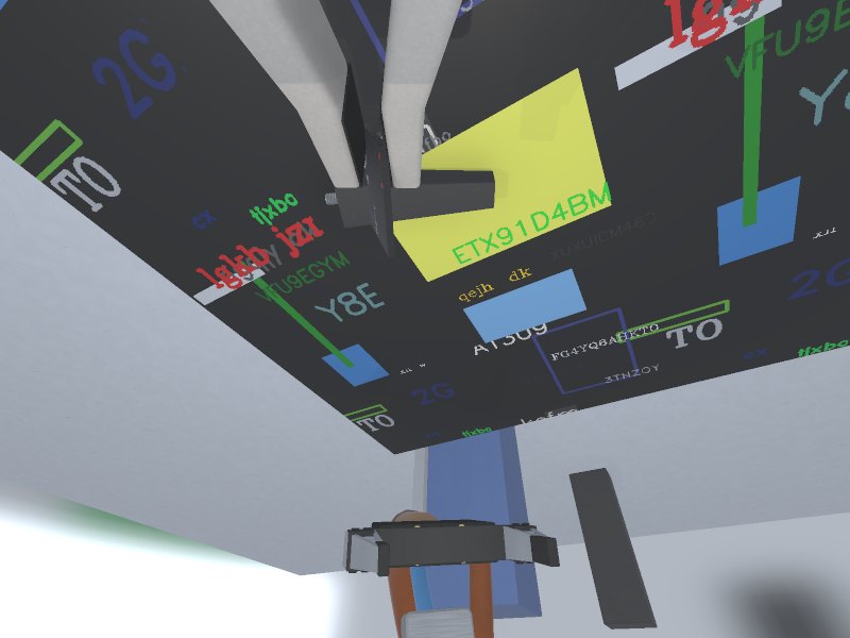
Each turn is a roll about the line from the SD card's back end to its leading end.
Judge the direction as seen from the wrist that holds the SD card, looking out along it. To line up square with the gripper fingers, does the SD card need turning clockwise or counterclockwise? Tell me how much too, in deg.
21° clockwise
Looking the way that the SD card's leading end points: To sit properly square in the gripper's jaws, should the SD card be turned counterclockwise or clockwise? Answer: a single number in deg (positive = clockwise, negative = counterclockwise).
21
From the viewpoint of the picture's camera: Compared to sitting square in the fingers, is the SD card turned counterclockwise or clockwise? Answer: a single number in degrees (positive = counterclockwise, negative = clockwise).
21
